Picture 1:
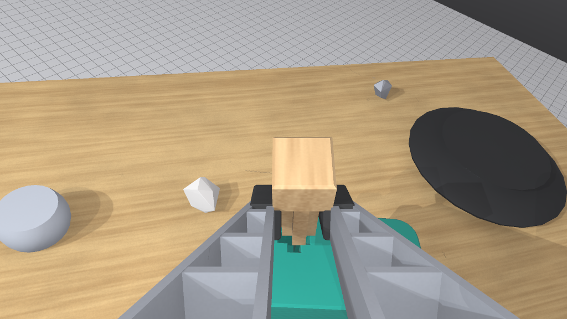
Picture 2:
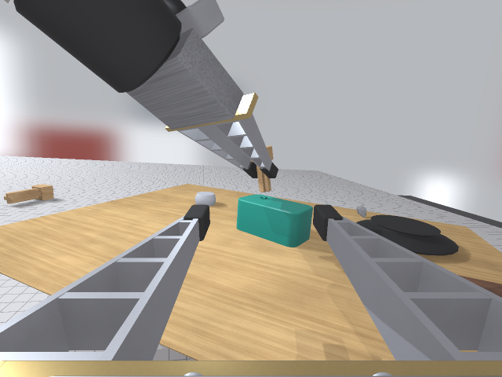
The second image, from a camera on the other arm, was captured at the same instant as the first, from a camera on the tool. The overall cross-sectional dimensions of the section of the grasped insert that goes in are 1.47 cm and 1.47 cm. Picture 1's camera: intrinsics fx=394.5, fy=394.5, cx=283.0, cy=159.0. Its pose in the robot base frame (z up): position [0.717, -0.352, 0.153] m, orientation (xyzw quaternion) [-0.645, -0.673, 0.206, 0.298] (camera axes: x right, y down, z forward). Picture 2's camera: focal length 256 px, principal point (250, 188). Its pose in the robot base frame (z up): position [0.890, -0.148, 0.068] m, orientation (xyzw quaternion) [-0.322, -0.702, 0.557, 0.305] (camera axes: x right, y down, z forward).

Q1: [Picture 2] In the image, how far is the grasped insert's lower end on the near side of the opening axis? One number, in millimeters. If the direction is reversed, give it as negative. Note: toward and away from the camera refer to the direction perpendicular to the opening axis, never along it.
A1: 2.0

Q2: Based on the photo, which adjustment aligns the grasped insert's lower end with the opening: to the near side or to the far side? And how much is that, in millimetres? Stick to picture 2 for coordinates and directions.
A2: far side, 2.0 mm

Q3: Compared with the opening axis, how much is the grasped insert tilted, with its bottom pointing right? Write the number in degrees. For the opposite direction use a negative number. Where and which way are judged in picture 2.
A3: 11

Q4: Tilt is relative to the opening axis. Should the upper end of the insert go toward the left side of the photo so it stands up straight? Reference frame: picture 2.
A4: No
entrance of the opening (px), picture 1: (294, 237)
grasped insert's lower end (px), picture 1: (298, 230)
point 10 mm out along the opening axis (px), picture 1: (297, 225)
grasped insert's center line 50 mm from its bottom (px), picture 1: (302, 170)
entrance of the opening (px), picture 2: (265, 198)
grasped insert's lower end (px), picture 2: (265, 191)
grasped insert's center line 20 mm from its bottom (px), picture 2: (263, 175)
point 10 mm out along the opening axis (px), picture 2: (266, 190)
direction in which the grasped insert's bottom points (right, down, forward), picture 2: [0.12, 0.97, 0.21]
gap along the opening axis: 9.7 mm
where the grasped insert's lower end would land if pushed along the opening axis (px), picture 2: (264, 198)
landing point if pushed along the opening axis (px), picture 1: (294, 241)

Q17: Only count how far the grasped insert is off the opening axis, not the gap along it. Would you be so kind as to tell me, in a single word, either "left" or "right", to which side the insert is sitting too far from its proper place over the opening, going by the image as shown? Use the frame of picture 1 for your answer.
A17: right

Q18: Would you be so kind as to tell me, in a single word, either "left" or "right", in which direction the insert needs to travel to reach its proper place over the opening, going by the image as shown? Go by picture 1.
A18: left

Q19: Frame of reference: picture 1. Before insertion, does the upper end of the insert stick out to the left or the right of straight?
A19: left

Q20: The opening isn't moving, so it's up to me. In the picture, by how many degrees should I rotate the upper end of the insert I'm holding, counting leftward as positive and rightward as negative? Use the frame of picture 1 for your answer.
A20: -5°
